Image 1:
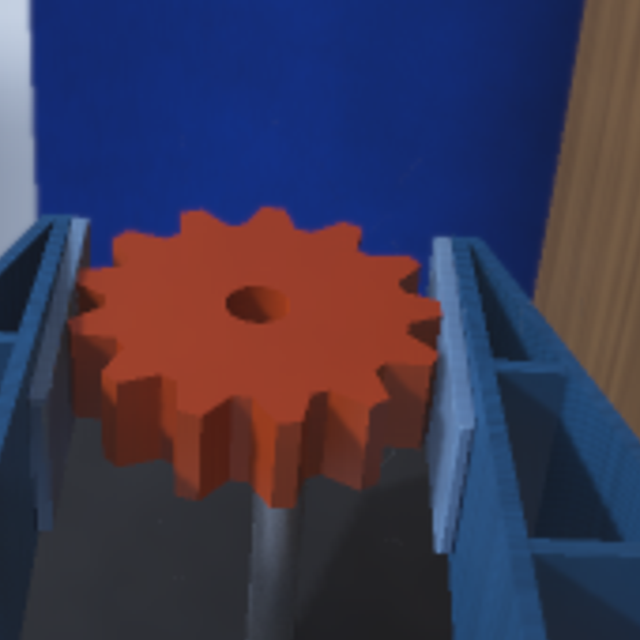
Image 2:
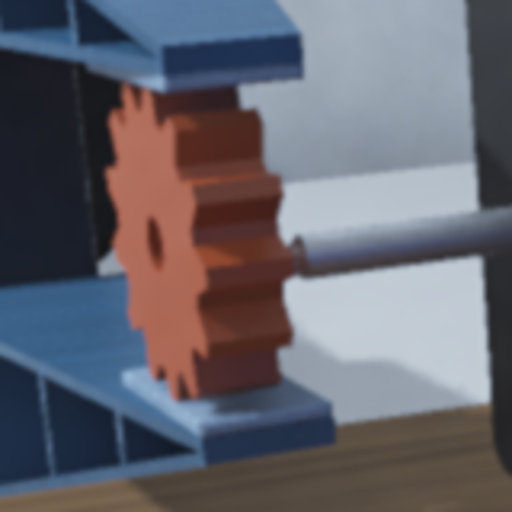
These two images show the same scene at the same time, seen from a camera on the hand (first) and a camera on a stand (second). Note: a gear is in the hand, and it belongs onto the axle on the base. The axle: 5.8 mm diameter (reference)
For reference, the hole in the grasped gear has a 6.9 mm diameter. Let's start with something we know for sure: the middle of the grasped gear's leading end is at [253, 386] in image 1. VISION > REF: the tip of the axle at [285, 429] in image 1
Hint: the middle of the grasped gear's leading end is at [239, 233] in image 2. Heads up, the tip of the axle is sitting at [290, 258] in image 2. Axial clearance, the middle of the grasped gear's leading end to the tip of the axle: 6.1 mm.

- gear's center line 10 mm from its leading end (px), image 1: [257, 310]
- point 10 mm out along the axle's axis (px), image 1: [290, 356]
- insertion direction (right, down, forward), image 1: [-0.03, 0.83, 0.56]
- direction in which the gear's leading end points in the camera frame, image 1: [-0.03, 0.83, 0.56]
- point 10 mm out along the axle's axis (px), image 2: [214, 268]
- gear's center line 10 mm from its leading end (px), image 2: [161, 243]
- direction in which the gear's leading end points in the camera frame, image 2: [0.90, -0.18, 0.41]
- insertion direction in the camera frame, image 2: [0.90, -0.18, 0.41]
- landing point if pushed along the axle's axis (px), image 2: [286, 227]
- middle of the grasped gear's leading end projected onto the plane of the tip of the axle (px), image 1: [250, 430]
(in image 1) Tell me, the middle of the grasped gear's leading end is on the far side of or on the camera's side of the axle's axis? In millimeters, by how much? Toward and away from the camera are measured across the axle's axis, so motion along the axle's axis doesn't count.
camera's side, 0.6 mm
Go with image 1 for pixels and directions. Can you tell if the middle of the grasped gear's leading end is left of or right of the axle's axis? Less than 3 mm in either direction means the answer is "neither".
left
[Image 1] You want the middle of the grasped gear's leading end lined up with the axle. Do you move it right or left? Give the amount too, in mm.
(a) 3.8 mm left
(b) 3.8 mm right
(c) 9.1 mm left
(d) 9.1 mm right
b
